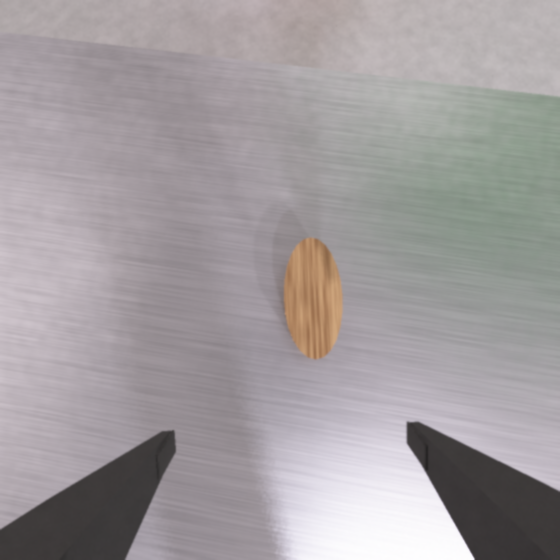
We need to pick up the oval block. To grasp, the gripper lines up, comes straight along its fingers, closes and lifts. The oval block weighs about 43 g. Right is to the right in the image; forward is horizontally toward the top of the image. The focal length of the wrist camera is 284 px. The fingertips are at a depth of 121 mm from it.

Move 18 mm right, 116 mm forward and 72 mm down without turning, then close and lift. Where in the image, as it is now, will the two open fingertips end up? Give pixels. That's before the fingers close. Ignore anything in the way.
[246, 236] and [376, 230]

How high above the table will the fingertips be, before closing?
18 mm

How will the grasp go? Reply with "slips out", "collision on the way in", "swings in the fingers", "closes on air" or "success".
slips out

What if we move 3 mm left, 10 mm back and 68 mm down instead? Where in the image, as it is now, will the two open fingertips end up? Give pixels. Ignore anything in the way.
[209, 417] and [358, 412]
